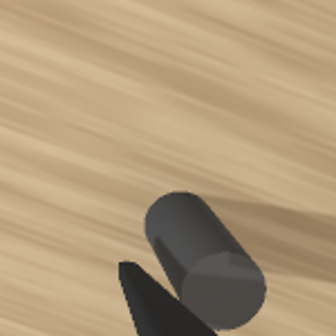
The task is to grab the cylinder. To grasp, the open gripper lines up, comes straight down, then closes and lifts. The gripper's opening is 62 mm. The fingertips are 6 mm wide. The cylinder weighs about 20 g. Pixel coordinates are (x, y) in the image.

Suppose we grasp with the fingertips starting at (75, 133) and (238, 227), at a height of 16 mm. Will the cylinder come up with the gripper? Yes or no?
No
